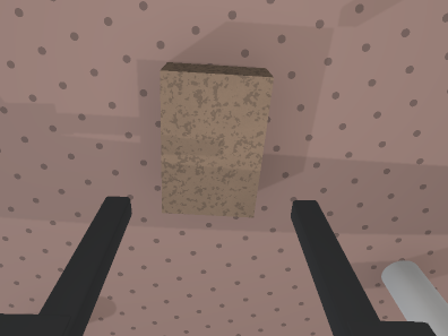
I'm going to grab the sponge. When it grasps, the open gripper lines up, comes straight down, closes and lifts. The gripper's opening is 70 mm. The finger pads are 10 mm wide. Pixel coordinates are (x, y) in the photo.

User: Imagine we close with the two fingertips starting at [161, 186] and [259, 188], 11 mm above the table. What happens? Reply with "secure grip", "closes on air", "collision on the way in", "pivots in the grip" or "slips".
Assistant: secure grip
